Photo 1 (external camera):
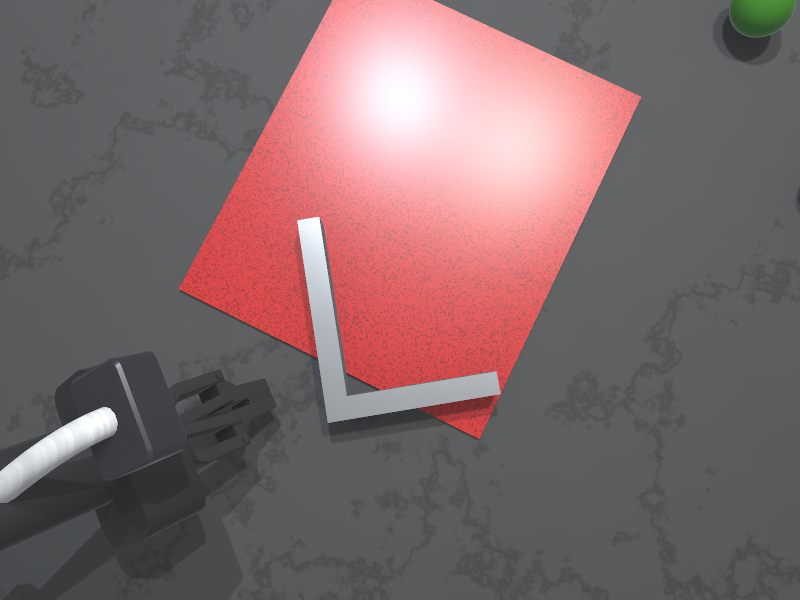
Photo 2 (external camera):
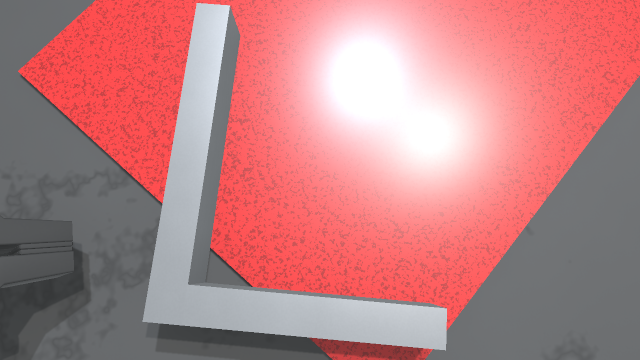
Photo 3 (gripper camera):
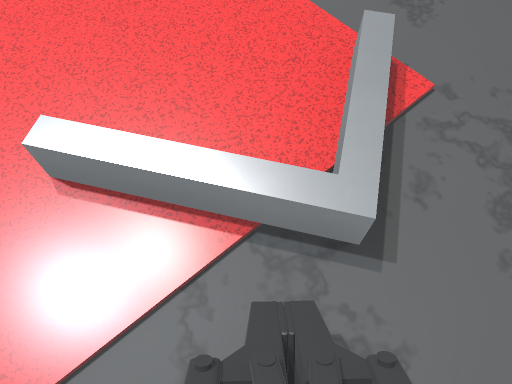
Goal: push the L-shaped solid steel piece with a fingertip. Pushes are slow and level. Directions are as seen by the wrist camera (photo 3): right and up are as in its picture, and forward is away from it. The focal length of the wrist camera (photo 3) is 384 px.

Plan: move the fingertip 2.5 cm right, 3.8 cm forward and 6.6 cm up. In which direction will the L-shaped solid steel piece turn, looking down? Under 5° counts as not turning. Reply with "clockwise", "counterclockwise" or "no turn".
counterclockwise

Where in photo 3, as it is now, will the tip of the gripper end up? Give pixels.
[333, 148]

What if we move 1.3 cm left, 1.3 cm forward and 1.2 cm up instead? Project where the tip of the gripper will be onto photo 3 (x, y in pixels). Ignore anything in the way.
[244, 286]

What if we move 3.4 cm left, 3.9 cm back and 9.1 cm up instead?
[147, 3]
